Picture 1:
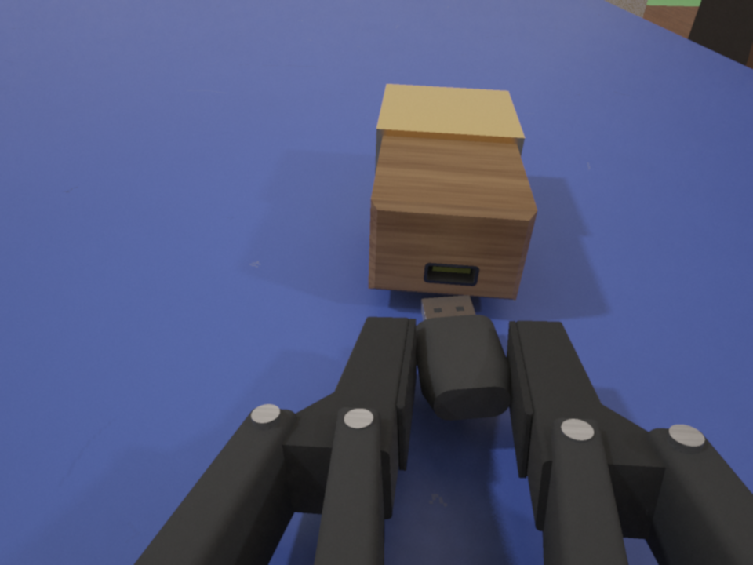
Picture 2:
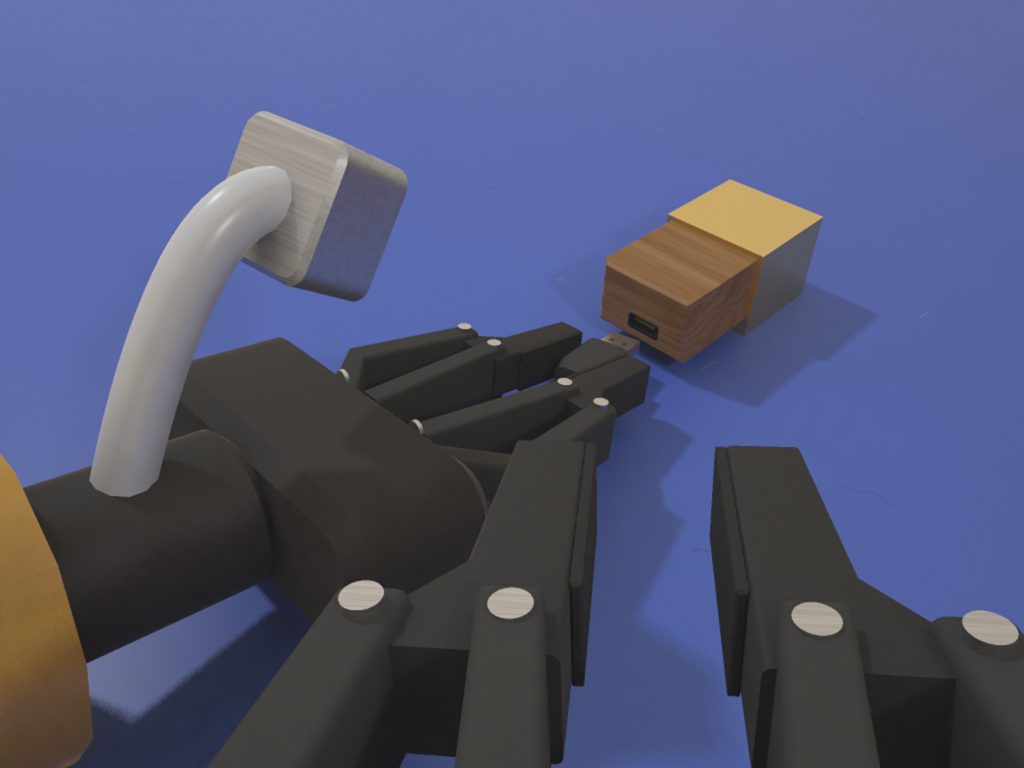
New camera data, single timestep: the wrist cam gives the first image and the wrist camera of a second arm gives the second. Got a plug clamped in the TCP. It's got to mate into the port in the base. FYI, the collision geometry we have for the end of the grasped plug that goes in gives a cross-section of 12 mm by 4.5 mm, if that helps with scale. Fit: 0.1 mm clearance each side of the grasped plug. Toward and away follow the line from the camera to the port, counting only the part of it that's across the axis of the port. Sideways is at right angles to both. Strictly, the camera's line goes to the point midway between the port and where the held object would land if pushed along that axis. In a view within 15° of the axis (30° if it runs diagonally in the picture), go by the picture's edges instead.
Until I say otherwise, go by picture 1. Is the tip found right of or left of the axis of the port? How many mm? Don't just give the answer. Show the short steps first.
Tip at [445, 303], port at [451, 274]
Gap along the axis ≈ 7.9 mm
Pushed straight in, it lands at [444, 284]
Its miss has a component of 6.8 px left
Scale that way ≈ 3.88 px/mm
Offset = 6.8 / 3.88 = 1.8 mm
=> left, 1.8 mm
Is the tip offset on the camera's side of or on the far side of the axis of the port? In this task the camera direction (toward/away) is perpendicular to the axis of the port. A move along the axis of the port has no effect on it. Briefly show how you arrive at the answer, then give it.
Picture 1: tip at [445, 303], port at [451, 274]
Picture 2: tip at [625, 341], port at [643, 326]
Let g be the gap along the axis, d the offset away from picture 1's camera, and s the offset to the right in picture 1
s ≈ -1.8 mm
In picture 1 it looks 7.3 mm out along the axis: 0.59 g + 0.81 d + 0.01 s = 7.3
In picture 2 it looks 1.1 mm across the axis (down is positive): 0.72 d + 0.7 s = 1.1
Solving: g = 7.9 mm, d = 3.3 mm
=> far side
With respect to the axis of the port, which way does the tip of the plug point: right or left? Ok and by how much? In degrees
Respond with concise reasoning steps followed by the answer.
Tip at [445, 303]
30 mm back along its center line: [467, 386]
If it were straight, that would be at [447, 395]
The difference has a component of 19.8 px right
At about 4.94 px/mm, that's 19.8 / 4.94 = 4.0 mm
Its rear end leans asin(4.0 / 30) = 8° that way, so its tip points left
=> left, 8 deg
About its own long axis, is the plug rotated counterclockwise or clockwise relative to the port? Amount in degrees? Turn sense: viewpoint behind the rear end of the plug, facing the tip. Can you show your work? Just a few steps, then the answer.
Across its tip, its midline runs from [421, 305] to [469, 302]
Matched to the port, that would run from [421, 303] to [469, 304]
So it's rolled about 6° counterclockwise
=> counterclockwise, 6 deg
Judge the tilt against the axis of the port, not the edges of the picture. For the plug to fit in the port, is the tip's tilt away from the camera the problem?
Yes
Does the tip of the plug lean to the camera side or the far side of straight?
It leans to the far side, by 4°.
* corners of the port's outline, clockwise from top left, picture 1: [428, 265], [476, 268], [473, 283], [426, 280]
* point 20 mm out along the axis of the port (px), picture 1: [453, 325]
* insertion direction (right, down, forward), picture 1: [0.08, -0.60, 0.80]
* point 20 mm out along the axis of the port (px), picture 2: [608, 349]
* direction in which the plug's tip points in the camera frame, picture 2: [0.60, -0.43, 0.67]
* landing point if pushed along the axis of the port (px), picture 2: [639, 332]
